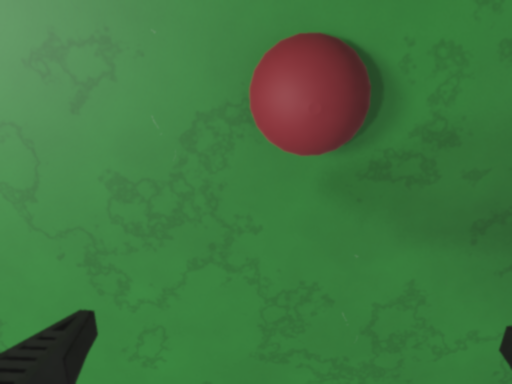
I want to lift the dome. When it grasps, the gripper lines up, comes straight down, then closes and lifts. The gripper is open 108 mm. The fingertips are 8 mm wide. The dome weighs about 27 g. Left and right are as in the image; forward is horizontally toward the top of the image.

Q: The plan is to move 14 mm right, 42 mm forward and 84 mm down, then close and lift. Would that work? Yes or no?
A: No

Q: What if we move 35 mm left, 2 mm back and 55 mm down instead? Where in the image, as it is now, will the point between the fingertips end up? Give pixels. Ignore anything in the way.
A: (198, 235)

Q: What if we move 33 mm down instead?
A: (291, 262)
